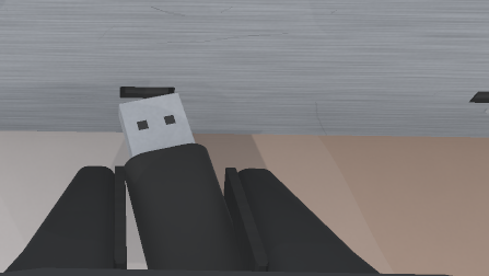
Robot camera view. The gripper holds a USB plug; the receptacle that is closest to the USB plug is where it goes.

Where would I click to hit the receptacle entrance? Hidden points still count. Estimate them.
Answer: (147, 92)

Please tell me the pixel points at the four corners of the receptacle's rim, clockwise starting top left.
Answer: (119, 86), (175, 87), (173, 98), (119, 97)

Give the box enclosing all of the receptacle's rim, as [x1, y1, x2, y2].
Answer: [119, 86, 175, 98]

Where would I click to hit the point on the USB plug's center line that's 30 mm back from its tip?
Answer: (193, 254)

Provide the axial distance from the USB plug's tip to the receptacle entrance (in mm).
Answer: 10.1 mm

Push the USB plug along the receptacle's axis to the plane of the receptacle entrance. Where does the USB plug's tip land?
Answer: (146, 61)

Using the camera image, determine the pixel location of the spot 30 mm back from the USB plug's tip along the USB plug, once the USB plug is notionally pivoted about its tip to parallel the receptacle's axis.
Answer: (152, 258)

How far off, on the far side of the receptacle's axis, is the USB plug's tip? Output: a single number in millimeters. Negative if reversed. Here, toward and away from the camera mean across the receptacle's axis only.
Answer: -12.1

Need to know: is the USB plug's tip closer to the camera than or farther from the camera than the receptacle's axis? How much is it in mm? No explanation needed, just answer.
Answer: Closer, 12.1 mm

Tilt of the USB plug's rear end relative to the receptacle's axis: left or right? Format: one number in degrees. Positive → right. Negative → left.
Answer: 13

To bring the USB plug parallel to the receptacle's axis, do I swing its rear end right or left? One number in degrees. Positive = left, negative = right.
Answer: 13

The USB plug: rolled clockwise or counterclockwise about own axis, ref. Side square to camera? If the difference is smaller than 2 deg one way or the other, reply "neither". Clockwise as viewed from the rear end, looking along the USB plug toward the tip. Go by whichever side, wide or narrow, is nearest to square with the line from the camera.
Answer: Clockwise

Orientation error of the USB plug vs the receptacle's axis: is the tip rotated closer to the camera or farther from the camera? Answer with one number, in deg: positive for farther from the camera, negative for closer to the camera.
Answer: -1
